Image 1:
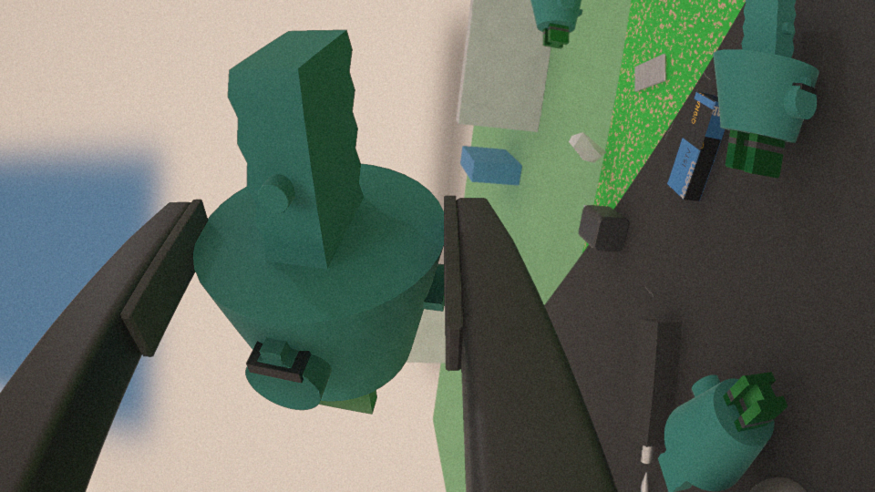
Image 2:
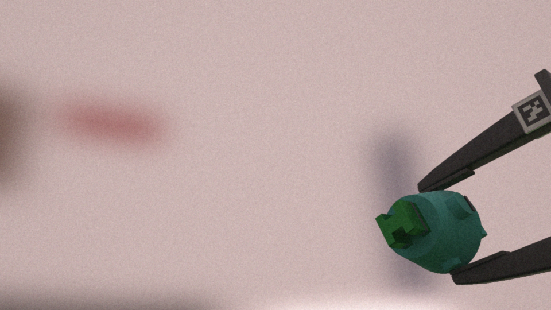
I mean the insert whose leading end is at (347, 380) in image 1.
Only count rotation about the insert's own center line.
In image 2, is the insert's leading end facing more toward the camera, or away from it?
toward

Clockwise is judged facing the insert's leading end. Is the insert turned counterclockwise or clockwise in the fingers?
counterclockwise

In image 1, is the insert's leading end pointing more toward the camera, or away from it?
away

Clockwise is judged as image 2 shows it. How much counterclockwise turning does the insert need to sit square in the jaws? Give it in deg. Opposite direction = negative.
-9
